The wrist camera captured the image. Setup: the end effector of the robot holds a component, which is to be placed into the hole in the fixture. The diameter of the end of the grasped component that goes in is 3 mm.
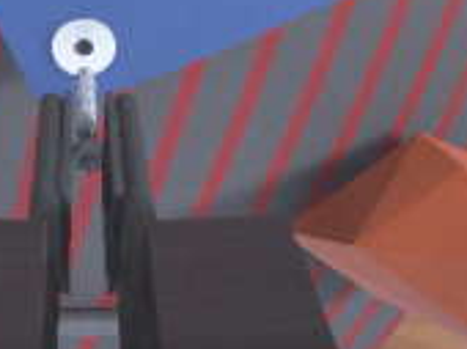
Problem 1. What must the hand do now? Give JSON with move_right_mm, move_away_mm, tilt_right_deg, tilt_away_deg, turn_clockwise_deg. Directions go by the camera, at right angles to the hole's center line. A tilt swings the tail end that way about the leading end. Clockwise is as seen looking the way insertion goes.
{"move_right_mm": -0.1, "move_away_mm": -0.1, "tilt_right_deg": 0, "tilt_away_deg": 0, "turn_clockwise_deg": 0}

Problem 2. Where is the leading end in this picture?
(85, 72)

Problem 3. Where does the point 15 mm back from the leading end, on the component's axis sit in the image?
(87, 120)

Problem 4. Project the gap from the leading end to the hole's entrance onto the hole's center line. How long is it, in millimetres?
10 mm

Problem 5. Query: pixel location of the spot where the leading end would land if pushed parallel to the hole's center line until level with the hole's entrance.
(84, 48)

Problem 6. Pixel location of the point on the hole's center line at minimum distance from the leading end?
(84, 72)
